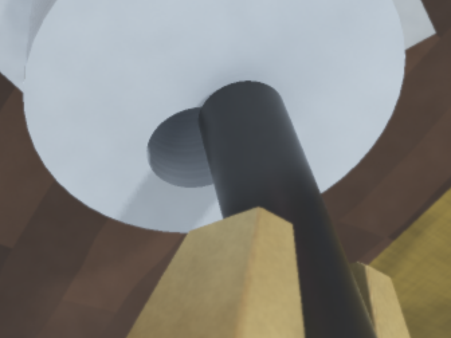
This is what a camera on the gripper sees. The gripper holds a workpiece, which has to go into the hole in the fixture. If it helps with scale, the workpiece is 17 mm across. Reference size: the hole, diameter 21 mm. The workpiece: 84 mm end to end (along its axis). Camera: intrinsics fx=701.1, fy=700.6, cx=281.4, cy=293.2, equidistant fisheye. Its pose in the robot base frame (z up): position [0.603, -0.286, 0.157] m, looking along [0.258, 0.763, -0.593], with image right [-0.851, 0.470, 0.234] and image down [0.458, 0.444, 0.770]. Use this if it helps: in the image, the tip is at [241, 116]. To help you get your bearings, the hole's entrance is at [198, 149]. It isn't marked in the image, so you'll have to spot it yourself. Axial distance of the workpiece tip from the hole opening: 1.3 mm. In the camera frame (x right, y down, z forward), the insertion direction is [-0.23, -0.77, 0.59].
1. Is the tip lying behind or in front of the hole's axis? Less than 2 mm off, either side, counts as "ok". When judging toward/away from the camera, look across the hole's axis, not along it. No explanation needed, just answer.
In front
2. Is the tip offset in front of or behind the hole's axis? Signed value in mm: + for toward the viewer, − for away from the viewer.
6.1
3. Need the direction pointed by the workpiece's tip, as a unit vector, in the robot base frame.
[0.00, -0.02, -1.00]
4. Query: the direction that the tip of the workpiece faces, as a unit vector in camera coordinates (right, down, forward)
[-0.24, -0.78, 0.58]
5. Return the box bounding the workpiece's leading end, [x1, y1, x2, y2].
[198, 80, 284, 149]
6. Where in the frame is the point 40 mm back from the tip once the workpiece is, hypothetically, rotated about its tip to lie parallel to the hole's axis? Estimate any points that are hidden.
[292, 272]
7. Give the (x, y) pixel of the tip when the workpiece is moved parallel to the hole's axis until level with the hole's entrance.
[240, 112]
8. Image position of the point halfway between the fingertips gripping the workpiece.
[295, 250]
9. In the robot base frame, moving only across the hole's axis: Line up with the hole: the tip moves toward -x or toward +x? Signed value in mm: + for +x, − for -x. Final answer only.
11.3
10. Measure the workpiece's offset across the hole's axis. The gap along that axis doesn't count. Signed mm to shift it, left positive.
9.8 mm
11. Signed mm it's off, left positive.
-9.8 mm
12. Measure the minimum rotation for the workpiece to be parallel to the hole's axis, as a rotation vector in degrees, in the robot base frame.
[1, 0, 0]
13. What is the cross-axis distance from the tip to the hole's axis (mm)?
11.6 mm
